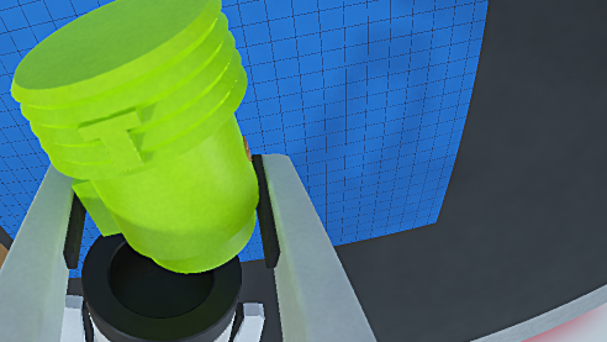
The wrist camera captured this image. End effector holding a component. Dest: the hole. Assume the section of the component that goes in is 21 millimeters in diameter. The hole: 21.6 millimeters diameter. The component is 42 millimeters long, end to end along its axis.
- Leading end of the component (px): (202, 230)
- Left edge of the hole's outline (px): (109, 268)
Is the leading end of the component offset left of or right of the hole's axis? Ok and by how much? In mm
Right, 8 mm
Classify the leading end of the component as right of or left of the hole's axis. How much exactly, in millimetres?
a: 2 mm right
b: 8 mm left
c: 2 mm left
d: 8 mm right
d
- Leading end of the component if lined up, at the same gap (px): (160, 230)
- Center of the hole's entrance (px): (161, 270)
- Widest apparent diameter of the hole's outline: 105 px
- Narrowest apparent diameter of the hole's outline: 86 px
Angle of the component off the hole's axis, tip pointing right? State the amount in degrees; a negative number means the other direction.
+21
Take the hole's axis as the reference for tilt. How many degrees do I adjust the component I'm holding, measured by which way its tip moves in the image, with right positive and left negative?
-21°
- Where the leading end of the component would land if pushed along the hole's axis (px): (199, 270)
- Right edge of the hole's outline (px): (214, 271)
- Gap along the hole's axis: 14 mm
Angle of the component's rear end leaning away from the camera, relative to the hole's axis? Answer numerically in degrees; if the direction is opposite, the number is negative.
+7
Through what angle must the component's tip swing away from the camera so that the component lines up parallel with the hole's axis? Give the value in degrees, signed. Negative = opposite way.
+7
